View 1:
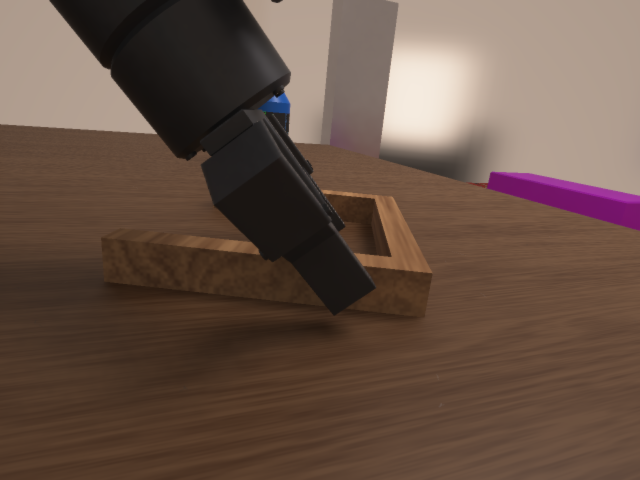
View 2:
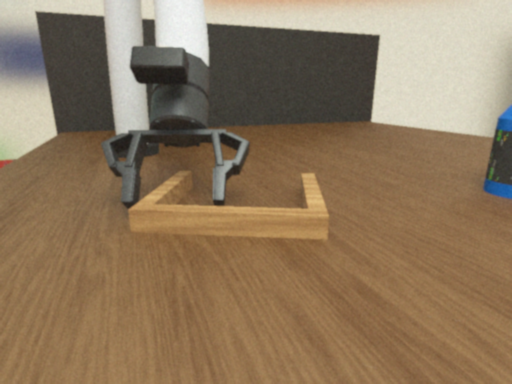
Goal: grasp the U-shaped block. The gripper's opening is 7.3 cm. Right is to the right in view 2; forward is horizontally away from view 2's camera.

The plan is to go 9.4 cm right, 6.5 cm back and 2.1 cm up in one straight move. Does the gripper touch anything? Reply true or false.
true
